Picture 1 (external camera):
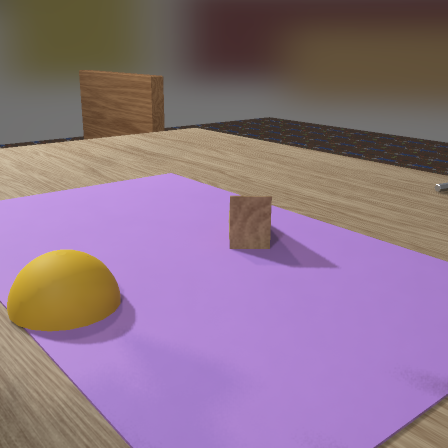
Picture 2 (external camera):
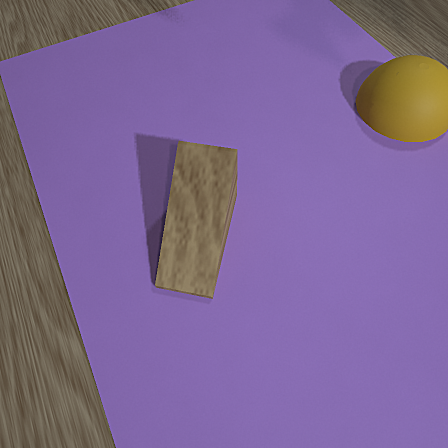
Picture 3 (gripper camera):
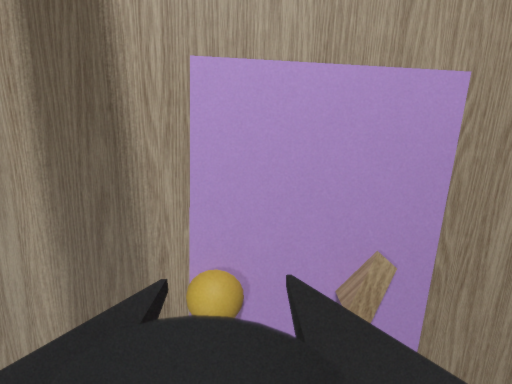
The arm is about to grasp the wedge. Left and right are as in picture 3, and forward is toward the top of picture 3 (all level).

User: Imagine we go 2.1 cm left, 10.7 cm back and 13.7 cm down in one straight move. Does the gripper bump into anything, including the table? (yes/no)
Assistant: no
